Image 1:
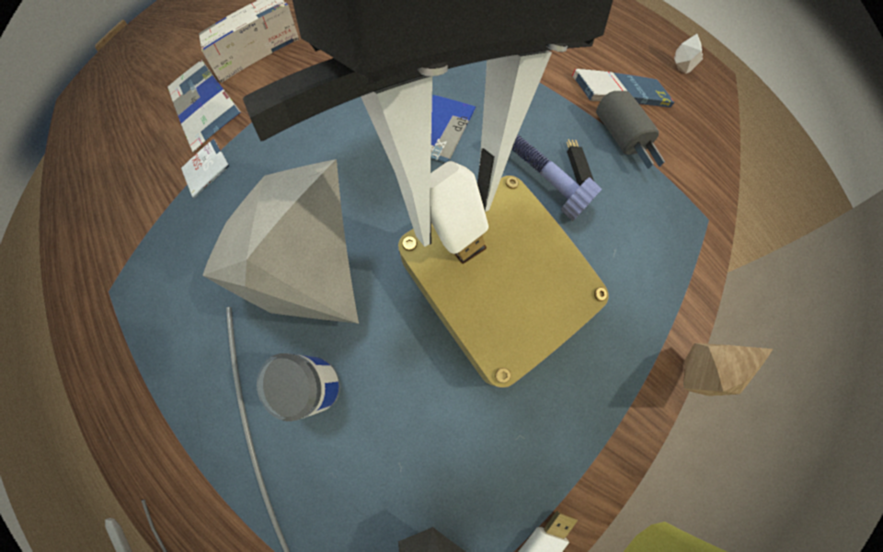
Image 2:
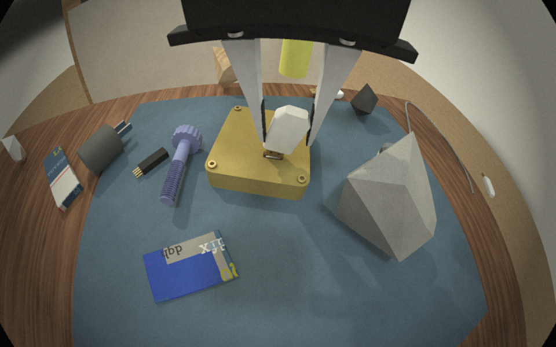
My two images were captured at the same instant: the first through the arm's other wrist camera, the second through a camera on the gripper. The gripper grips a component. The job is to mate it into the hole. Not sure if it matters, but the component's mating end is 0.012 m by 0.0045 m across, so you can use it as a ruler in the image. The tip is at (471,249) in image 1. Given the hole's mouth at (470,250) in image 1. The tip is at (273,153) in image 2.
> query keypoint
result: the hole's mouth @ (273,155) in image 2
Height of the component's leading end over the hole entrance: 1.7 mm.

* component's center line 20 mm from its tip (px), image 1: (461,223)
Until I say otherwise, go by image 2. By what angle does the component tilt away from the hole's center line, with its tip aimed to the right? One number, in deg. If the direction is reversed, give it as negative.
-10
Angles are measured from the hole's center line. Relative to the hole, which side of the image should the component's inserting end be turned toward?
Right
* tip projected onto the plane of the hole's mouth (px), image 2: (273,155)
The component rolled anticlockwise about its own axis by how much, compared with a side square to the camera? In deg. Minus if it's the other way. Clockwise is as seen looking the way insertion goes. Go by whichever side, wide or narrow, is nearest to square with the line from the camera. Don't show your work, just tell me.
+17
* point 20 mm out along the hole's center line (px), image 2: (276,133)
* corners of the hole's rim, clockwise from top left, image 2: (264,151), (282,154), (281,159), (263,156)
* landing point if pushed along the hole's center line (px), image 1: (471,250)
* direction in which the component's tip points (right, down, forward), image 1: [0.27, 0.41, 0.87]
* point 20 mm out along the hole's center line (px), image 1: (477,231)
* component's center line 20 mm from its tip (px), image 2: (281,139)
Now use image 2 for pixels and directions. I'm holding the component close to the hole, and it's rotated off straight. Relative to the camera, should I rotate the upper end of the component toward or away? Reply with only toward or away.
away
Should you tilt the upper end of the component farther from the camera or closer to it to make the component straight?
farther
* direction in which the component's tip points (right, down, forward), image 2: [-0.26, 0.34, 0.91]
